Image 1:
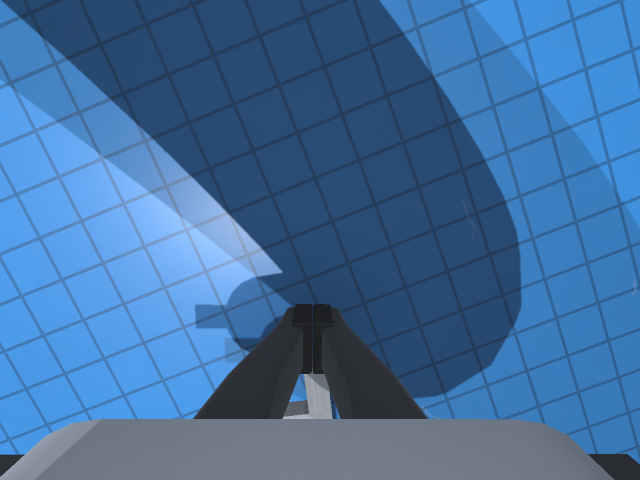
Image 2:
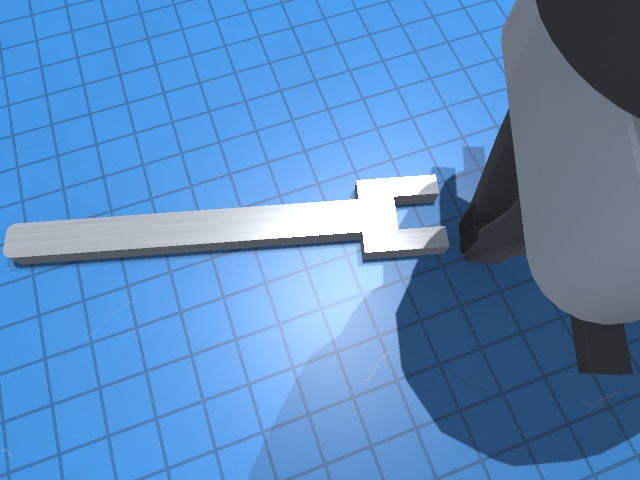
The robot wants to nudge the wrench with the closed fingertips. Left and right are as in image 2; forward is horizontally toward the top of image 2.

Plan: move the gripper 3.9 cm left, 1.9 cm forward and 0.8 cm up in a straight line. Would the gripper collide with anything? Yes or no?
Yes
